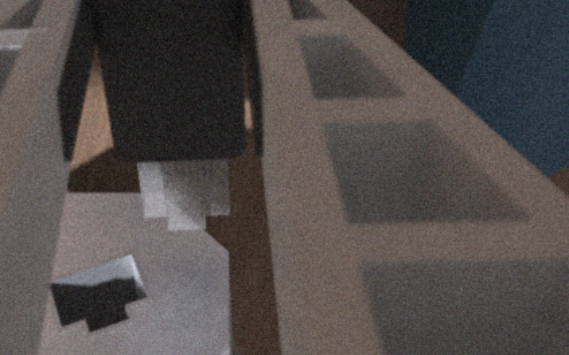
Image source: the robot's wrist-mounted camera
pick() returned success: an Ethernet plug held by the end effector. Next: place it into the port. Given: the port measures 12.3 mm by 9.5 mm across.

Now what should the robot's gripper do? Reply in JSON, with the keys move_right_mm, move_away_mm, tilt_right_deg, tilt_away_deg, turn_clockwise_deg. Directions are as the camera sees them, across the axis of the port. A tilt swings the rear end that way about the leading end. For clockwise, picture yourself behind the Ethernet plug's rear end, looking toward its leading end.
{"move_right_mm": -14.1, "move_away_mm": -5.6, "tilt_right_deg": 0, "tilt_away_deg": -1, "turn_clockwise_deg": -20}
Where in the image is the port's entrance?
[97, 290]
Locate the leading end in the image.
[187, 198]
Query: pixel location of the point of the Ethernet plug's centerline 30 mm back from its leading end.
[171, 37]
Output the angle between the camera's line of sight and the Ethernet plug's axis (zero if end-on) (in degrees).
39°
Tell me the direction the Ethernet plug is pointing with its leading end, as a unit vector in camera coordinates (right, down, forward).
[0.08, 0.79, 0.61]
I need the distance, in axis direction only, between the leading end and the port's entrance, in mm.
10.1 mm
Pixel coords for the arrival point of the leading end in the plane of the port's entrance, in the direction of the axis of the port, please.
[190, 241]
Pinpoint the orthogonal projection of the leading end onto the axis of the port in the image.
[89, 247]
